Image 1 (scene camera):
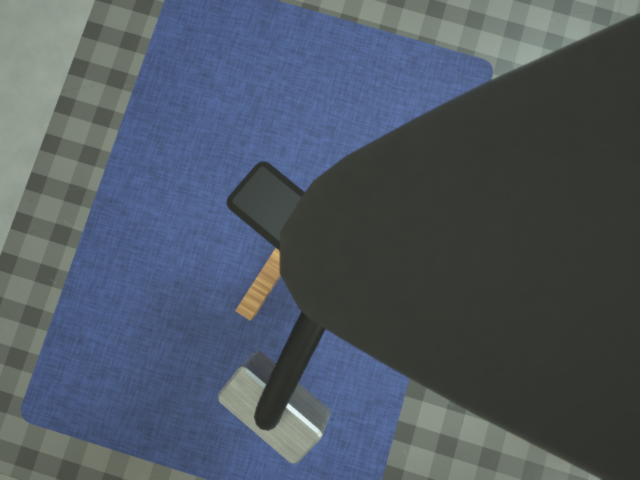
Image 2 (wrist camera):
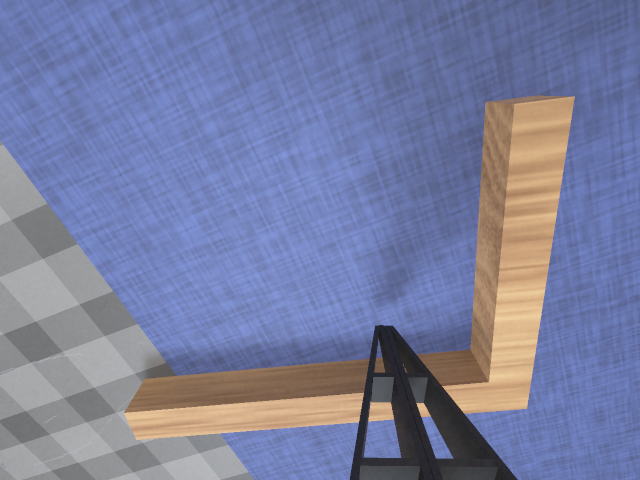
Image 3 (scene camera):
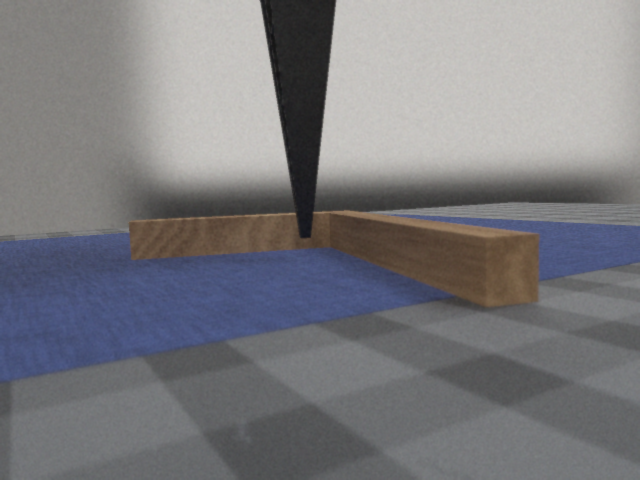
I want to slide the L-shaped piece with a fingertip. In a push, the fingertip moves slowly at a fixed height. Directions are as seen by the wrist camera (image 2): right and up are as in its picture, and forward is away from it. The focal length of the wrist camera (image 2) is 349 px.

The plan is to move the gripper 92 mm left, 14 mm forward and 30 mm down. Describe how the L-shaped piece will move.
It slides along with almost no turn.

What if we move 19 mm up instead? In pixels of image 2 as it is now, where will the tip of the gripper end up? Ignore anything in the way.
(383, 276)

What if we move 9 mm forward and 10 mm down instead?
(379, 348)

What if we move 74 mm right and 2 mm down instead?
(588, 336)

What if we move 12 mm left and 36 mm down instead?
(348, 431)
